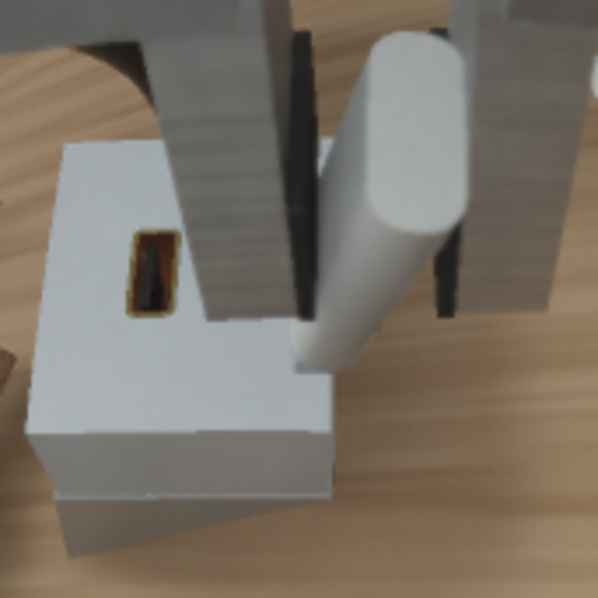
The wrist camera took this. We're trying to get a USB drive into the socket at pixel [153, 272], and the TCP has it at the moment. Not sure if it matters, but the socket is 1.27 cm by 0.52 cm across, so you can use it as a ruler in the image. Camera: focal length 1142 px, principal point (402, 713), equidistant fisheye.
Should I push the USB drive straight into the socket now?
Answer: No. Tilt the USB drive's rear end 6° left and 14° away from the camera, pivoting on its tip. Shift the USB drive 18.9 mm left and 18.4 mm away from the camera. Then guide it straight in.
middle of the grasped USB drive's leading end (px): (311, 326)
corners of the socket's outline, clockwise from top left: (138, 234), (176, 233), (169, 312), (130, 313)
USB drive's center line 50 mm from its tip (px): (405, 148)
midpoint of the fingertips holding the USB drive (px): (374, 225)
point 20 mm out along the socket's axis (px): (134, 185)
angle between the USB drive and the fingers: 23°
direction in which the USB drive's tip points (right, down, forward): [-0.22, -0.05, 0.97]
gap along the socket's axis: 12.2 mm
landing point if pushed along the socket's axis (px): (311, 372)
